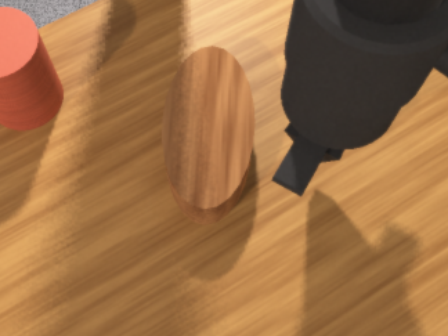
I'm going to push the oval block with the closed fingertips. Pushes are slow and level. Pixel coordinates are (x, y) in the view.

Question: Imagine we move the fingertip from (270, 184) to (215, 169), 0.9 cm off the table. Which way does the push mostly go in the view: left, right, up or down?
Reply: left

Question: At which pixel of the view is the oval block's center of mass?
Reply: (208, 133)

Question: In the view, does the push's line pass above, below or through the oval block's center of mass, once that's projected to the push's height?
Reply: Below it

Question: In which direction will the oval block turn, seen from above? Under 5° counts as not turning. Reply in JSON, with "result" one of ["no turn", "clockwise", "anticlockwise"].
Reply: {"result": "clockwise"}
